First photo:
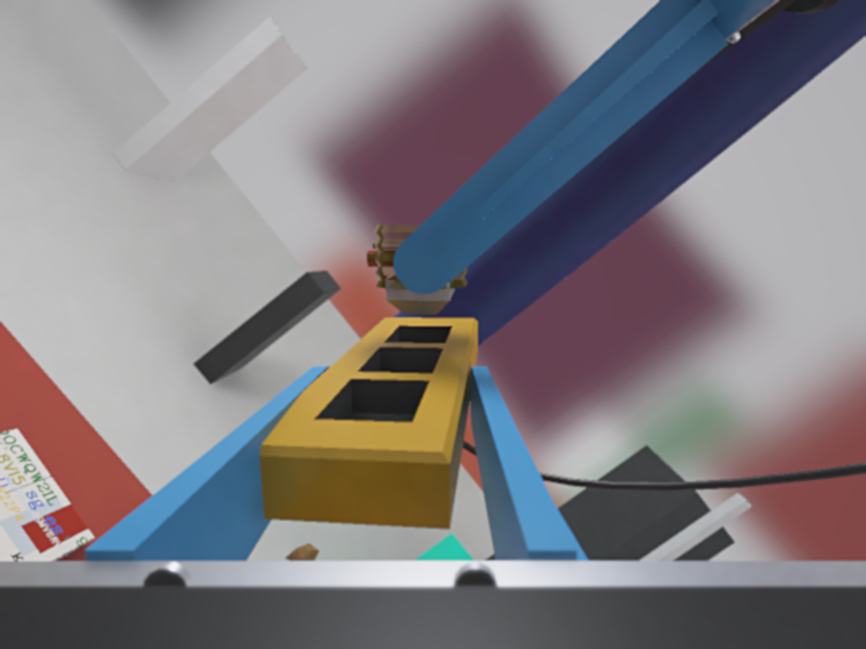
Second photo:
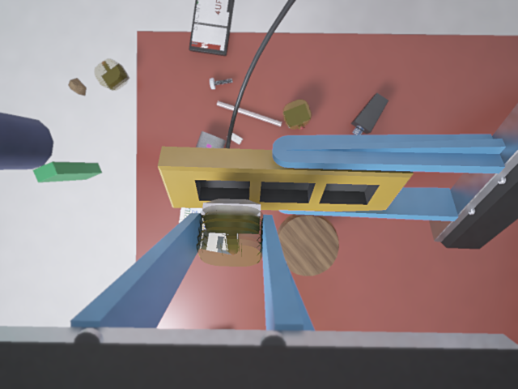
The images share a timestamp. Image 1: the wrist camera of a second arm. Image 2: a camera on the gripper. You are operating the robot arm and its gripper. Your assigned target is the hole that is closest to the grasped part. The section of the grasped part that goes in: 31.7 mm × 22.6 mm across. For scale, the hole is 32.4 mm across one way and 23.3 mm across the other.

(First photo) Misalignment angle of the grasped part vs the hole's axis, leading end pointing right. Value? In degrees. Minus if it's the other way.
0

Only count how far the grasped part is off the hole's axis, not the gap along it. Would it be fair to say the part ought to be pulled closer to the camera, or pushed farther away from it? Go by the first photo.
pushed

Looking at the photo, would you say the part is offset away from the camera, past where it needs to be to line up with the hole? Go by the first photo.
No
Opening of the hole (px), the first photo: [420, 333]
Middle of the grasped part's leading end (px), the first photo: [423, 311]
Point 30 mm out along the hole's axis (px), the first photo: [419, 258]
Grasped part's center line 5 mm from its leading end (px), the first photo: [422, 298]
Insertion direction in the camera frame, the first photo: [0.01, 0.98, 0.20]
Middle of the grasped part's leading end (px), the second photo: [233, 204]
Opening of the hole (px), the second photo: [223, 191]
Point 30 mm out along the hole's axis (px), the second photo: [220, 235]
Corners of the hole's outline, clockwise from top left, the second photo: [194, 179], [250, 181], [249, 202], [198, 200]
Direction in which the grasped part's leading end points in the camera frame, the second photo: [0.01, -0.84, 0.54]
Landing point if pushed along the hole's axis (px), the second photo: [234, 189]
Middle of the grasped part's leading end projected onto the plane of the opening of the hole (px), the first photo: [423, 337]
